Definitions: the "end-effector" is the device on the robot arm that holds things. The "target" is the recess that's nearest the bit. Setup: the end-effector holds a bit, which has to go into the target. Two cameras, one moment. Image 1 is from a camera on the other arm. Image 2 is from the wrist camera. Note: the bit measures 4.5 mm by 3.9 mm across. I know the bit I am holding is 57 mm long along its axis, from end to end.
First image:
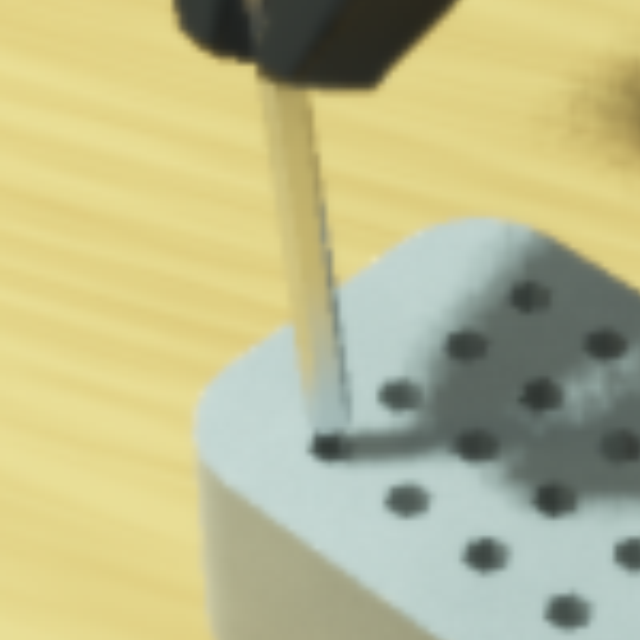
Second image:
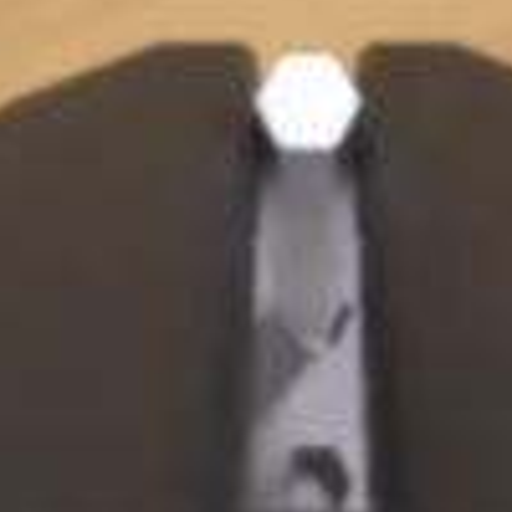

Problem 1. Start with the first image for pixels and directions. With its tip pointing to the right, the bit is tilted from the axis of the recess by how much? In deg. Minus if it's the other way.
4.9
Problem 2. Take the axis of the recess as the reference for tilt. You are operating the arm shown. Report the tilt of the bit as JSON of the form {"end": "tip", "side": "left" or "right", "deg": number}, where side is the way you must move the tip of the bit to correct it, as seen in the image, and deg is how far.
{"end": "tip", "side": "left", "deg": 4.9}
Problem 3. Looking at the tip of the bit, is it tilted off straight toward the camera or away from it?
Toward
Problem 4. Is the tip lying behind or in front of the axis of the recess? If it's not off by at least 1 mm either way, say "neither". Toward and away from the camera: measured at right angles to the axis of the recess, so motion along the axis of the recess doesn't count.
neither
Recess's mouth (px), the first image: (331, 446)
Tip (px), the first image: (330, 422)
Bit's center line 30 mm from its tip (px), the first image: (294, 162)
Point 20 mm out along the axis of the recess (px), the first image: (327, 298)
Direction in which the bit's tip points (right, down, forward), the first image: [0.12, 0.90, 0.42]
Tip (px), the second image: (307, 303)
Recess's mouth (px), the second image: (315, 312)
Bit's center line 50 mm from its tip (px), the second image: (307, 137)
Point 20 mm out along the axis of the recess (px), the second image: (257, 247)
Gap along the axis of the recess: 3.3 mm
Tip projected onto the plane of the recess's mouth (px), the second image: (315, 313)
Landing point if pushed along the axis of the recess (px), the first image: (331, 446)
